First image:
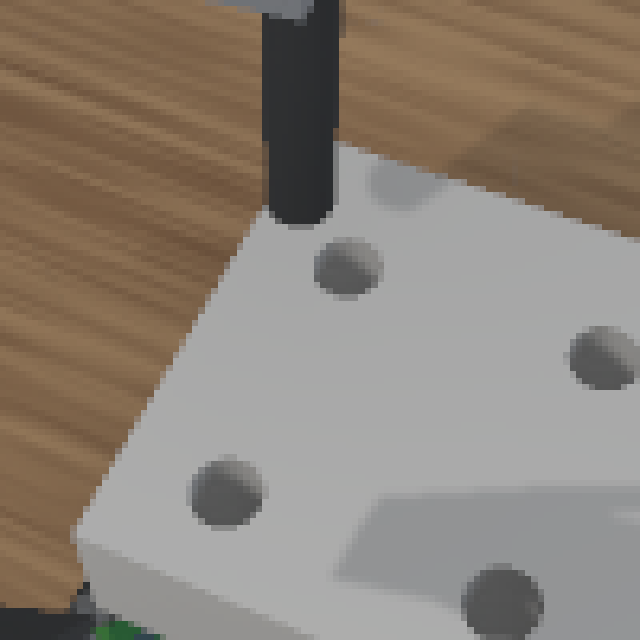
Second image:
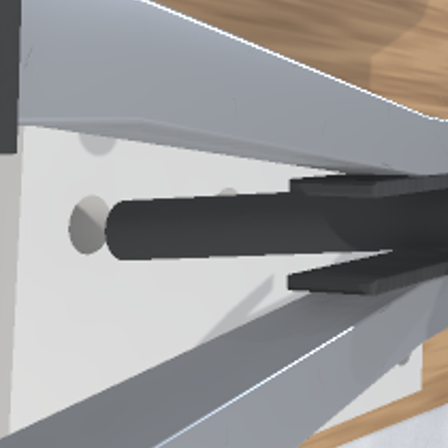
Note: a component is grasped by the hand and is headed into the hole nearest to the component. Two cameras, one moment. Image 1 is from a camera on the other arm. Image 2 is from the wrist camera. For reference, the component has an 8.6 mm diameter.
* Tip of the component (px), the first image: [299, 199]
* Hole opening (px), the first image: [347, 267]
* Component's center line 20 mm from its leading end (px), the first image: [301, 88]
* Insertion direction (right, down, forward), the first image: [0.05, 0.65, 0.76]
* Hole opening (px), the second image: [90, 224]
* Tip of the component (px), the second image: [125, 230]
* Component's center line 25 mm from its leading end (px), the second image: [279, 223]
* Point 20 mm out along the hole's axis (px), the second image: [202, 230]
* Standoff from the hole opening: 11.2 mm
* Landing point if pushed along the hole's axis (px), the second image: [61, 227]
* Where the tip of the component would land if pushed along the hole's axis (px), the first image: [305, 252]
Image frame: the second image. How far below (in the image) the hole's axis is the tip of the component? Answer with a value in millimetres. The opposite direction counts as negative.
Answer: 0.6
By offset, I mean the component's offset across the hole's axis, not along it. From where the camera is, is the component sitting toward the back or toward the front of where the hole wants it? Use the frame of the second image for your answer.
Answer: front
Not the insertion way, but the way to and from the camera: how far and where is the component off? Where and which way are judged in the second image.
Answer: 5.9 mm too close to the camera
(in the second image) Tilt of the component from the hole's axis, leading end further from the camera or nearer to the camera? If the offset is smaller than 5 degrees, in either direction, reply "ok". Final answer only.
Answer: ok
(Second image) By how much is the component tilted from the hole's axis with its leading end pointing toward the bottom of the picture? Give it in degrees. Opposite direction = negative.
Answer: 5
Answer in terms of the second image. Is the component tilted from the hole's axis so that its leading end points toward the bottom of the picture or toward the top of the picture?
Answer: Down
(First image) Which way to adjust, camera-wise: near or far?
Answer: Near.
